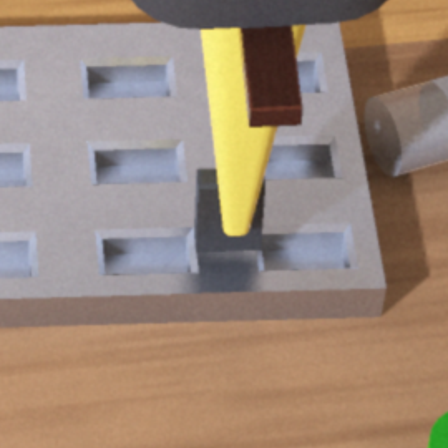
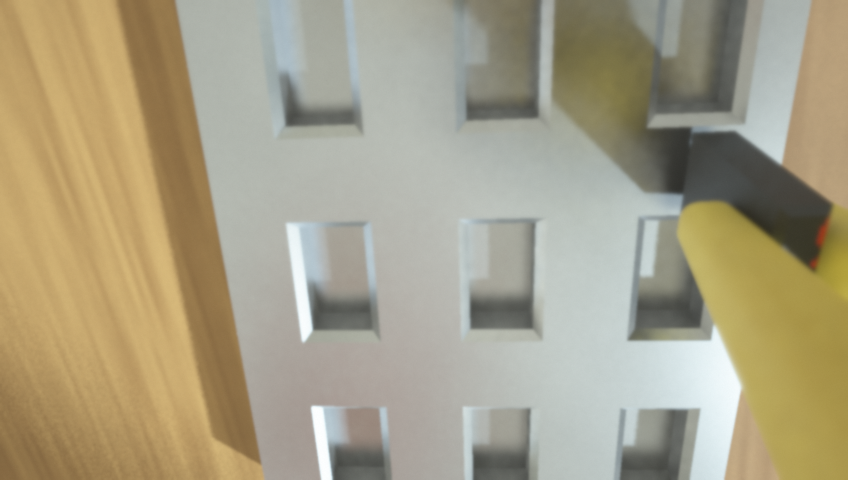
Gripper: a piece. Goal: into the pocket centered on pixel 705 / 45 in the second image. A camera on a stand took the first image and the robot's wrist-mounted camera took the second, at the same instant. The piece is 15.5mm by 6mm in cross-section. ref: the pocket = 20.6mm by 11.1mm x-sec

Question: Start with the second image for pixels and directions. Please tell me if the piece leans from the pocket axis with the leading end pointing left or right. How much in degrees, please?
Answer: 4° left
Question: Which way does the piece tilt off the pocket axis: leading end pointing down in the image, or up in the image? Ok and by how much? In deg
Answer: 3° up
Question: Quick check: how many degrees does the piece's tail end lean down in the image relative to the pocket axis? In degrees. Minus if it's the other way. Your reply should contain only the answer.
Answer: 3
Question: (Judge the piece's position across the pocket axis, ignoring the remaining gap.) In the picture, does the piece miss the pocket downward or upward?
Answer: It misses downward in the picture.
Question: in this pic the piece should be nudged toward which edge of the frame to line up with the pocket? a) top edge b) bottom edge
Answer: a
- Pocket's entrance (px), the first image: x=305, y=246
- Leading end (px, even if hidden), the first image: x=227, y=243
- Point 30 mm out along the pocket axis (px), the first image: x=318, y=164
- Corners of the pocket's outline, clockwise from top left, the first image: x=259, y=230, x=344, y=227, x=351, y=263, x=264, y=265
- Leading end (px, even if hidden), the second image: x=703, y=178
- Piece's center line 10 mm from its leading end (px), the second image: x=731, y=206
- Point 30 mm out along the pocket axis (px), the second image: x=804, y=92
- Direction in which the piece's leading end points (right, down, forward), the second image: [0.00, -0.45, 0.89]
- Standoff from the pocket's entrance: 3.1 mm
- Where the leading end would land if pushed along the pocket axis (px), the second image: x=696, y=171
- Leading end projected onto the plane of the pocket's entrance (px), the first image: x=226, y=252
